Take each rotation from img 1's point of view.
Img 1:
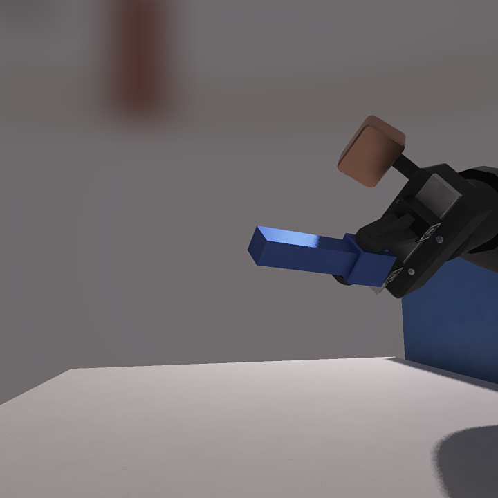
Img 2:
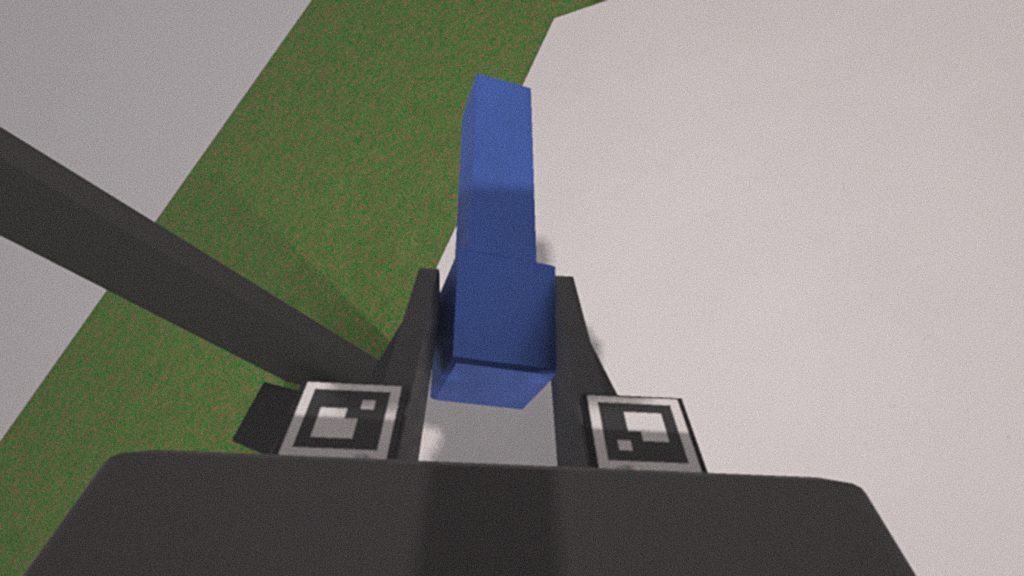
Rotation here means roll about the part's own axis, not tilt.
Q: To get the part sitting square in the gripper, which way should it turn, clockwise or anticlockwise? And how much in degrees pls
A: 14° clockwise
